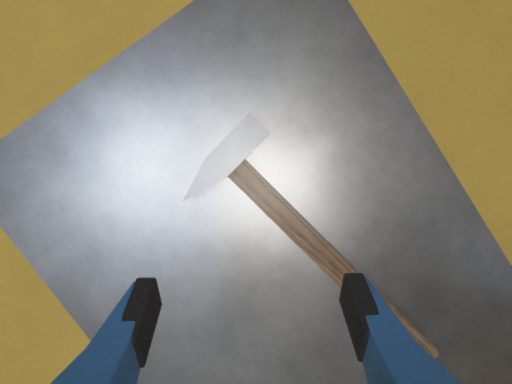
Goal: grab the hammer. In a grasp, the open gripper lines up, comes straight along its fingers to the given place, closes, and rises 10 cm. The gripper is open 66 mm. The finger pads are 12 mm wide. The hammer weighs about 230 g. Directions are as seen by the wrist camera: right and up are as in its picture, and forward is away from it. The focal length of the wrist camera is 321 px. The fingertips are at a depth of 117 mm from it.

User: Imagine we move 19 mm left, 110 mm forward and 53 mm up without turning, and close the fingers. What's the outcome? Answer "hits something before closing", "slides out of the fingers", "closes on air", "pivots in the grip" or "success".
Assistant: slides out of the fingers

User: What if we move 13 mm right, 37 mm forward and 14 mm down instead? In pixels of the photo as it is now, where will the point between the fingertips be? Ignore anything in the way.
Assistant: (279, 294)

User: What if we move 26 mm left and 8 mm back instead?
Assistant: (172, 296)
